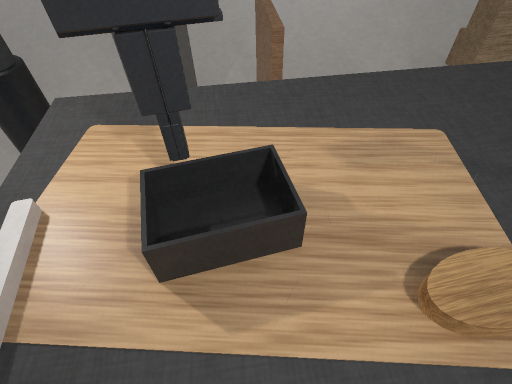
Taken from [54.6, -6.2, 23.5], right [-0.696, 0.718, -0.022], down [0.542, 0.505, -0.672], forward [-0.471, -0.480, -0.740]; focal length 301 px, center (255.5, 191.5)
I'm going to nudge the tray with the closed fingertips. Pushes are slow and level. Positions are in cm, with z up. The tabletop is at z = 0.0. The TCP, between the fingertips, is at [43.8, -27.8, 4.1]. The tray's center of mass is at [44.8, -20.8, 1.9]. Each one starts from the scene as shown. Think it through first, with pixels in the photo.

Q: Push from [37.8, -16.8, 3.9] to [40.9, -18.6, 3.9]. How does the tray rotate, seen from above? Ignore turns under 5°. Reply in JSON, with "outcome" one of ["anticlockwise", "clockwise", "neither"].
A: Center of mass: [221, 212]
Path: [305, 178] to [267, 186]
The line of the push goes through the center of mass.
That leaves almost no lever to turn it.
Answer: {"outcome": "neither"}

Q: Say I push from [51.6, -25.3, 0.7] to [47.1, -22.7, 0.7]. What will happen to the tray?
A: Center of mass: [221, 212]
Path: [134, 236] to [191, 223]
Looking along the push, its line passes 0.4 cm left of the center of mass.
That leaves almost no lever to turn it.
Answer: It slides along with almost no turn.

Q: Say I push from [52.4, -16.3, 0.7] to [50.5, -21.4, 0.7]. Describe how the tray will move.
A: Center of mass: [221, 212]
Path: [186, 312] to [168, 255]
Looking along the push, its line passes 5.6 cm left of the center of mass.
Pushing on the left turns it clockwise.
Answer: It slides, and turns clockwise by about 15° (seen from above).

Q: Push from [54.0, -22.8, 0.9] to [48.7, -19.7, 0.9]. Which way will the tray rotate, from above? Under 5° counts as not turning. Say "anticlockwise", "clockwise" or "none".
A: Center of mass: [221, 212]
Path: [122, 270] to [197, 252]
Looking along the push, its line passes 3.0 cm right of the center of mass.
Pushing on the right turns it counterclockwise.
Answer: anticlockwise

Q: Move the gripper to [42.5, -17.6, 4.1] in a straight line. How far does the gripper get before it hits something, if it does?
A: Path of the gripper's tip: [179, 154] to [263, 200]
Height above the table: 4.1 cm to 4.1 cm
After 1.6 cm, a finger hits the tray at [197, 159].
Answer: About 1.6 cm

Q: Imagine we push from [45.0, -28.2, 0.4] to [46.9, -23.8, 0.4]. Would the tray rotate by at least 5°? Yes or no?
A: Center of mass: [221, 212]
Path: [175, 184] to [185, 217]
Looking along the push, its line passes 3.1 cm right of the center of mass.
Pushing on the right turns it counterclockwise.
Answer: Yes
